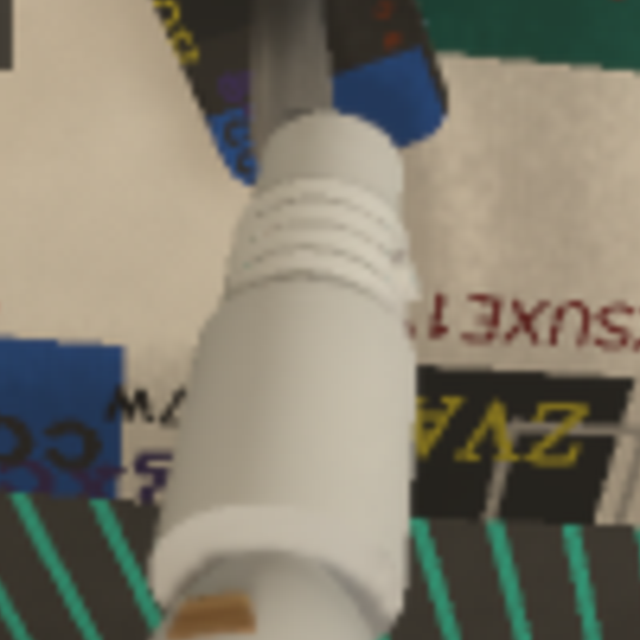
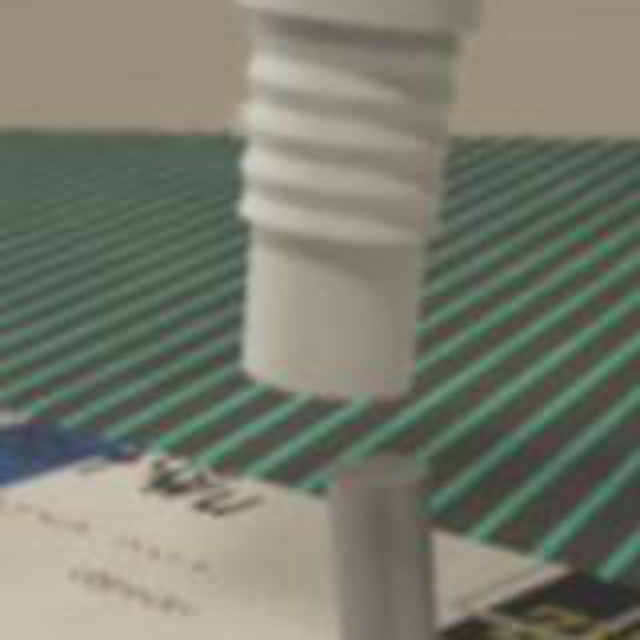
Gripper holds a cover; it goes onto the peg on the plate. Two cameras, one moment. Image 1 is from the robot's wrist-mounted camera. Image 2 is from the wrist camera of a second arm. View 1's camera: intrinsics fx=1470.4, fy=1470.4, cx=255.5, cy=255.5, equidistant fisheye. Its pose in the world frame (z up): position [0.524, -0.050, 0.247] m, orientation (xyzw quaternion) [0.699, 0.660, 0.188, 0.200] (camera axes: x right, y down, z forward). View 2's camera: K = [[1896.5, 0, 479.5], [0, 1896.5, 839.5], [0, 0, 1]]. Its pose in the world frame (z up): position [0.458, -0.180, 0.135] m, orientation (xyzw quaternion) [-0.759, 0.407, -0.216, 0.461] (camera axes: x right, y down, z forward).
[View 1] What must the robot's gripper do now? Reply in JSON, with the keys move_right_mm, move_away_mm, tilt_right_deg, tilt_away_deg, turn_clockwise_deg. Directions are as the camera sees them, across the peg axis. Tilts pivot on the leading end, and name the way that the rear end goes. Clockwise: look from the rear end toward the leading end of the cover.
{"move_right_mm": -4.5, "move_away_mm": 1.7, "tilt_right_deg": 7, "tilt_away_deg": -7, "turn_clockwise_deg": 0}
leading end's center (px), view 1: [331, 170]
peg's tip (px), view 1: [295, 147]
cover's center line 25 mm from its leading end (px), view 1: [315, 295]
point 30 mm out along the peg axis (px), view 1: [301, 265]
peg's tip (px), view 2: [376, 470]
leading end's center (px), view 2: [327, 376]
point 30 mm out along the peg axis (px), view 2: [355, 190]
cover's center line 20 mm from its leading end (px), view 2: [343, 187]
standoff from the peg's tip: 10.4 mm
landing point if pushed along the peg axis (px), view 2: [335, 469]
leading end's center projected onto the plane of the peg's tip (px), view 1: [328, 133]
